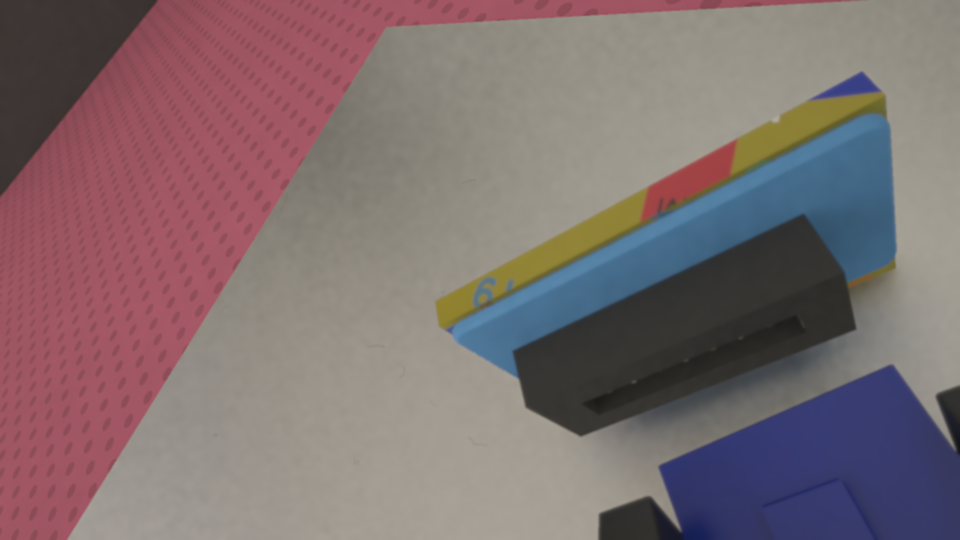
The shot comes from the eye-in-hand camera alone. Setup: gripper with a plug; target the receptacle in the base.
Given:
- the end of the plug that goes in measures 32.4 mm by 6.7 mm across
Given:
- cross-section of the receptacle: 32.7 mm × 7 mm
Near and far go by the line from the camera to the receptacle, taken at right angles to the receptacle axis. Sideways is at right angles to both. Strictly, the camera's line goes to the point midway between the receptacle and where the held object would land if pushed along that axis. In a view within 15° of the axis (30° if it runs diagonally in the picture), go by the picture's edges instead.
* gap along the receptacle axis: 10.4 mm
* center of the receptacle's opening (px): (689, 369)
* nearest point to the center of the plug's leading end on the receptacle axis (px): (718, 437)
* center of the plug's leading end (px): (772, 424)
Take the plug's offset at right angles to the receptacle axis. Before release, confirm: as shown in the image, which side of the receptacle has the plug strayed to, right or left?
Right
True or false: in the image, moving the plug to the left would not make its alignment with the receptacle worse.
True
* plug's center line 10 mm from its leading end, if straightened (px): (810, 500)
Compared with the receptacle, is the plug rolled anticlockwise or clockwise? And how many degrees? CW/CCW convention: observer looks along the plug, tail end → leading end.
8.2° anticlockwise
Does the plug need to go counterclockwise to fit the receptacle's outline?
No
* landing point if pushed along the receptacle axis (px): (739, 357)
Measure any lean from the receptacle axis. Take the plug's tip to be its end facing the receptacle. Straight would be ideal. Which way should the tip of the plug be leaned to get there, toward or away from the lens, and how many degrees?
Toward the lens, 4.0°
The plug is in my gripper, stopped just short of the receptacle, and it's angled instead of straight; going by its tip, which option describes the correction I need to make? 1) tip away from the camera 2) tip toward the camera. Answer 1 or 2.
2
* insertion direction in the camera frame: [-0.17, -0.78, 0.60]
